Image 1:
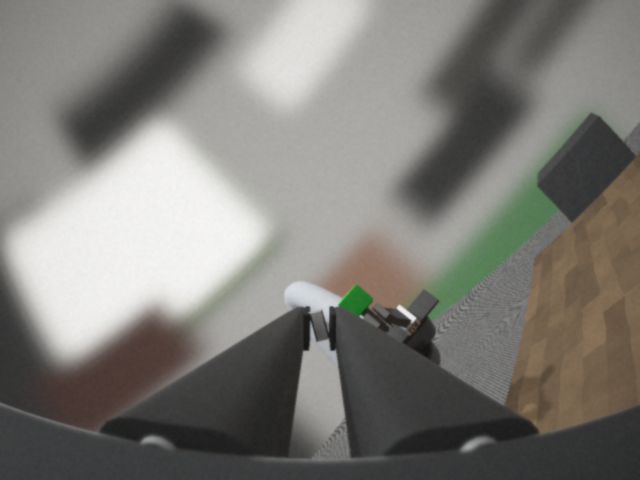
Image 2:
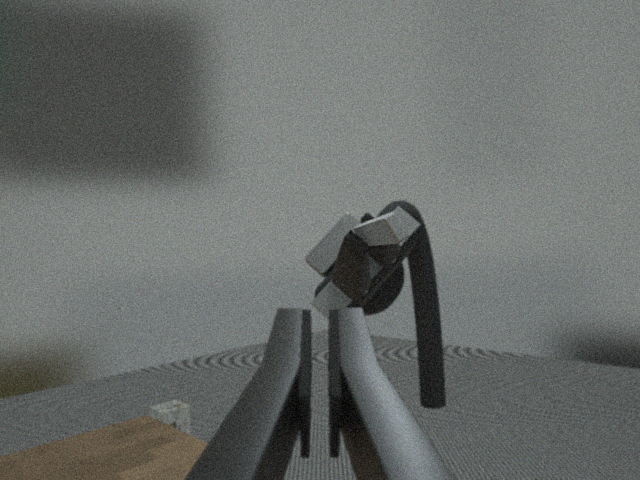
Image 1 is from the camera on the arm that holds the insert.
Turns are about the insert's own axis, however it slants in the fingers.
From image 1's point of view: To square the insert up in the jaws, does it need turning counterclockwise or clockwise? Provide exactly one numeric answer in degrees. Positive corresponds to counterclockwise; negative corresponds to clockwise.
-15
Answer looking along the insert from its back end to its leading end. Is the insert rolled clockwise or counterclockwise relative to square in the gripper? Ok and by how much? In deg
counterclockwise, 15°
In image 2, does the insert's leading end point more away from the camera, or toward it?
toward
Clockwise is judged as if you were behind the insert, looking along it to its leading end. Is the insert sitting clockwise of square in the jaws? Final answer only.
no
